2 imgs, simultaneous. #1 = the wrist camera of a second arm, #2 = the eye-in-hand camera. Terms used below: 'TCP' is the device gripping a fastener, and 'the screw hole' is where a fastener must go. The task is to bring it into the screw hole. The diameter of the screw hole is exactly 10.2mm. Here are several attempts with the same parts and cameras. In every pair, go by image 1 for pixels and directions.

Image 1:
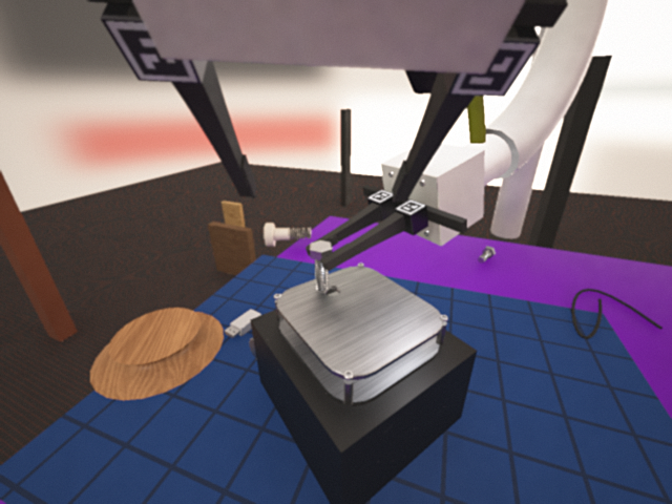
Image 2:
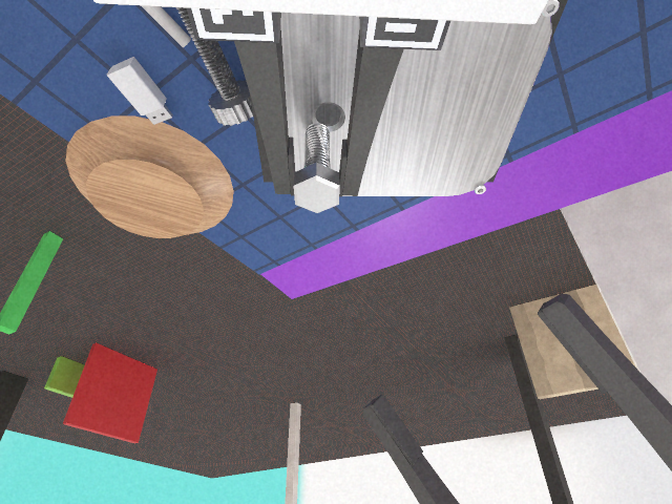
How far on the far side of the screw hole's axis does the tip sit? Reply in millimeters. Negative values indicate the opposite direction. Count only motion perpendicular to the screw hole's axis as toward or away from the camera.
+0.5
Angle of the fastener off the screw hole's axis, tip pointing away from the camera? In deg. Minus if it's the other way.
0
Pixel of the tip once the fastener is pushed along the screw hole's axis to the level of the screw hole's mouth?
(322, 290)

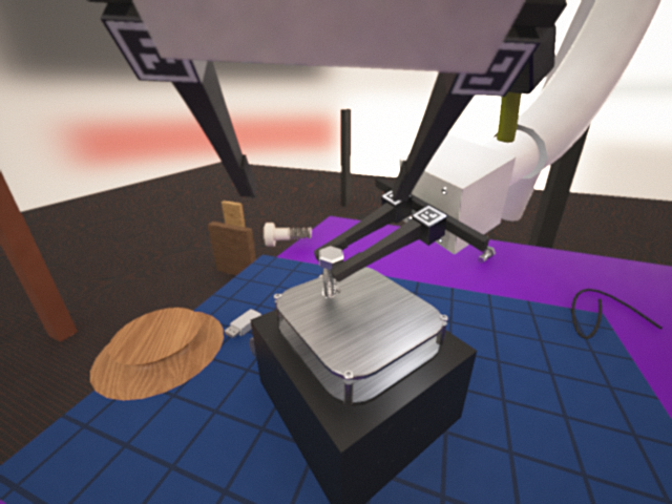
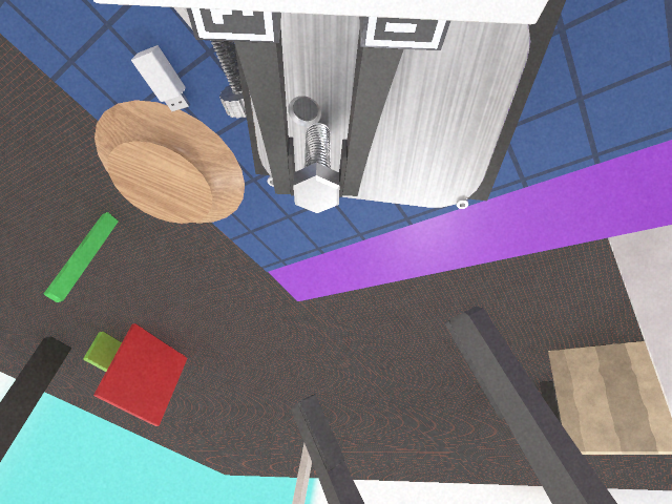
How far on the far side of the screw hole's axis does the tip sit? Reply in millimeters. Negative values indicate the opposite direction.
-8.6
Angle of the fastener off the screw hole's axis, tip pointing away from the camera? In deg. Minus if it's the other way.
+9
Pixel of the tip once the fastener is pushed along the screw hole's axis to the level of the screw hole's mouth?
(329, 297)
